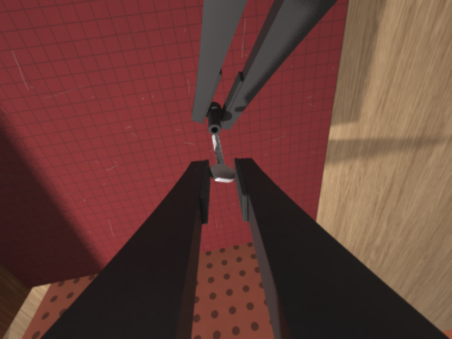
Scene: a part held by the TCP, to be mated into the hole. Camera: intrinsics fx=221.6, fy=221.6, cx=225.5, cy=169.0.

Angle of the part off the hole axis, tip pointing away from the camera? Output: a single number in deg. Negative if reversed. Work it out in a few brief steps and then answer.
If it were straight, the part would be seen about 39° from end-on
It's seen about 40° from end-on
Its rear end leans 40 - 39 = 1° away from the camera, so its tip points toward the camera
=> -1

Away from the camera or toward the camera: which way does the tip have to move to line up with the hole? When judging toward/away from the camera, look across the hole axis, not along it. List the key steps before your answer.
Tip at [215, 136], hole at [214, 130]
Gap along the axis ≈ 10.8 mm
Pushed straight in, it lands at [214, 125]
Its miss has a component of 4.7 px toward the camera
Scale that way ≈ 1.31 px/mm
Offset = 4.7 / 1.31 = 3.6 mm
=> away

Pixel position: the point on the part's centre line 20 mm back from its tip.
[220, 161]

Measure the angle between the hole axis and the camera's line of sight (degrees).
38 degrees

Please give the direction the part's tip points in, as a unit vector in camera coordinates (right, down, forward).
[-0.15, -0.73, 0.66]

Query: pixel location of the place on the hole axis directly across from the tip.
[215, 141]

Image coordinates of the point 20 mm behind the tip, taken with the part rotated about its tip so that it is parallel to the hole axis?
[217, 161]
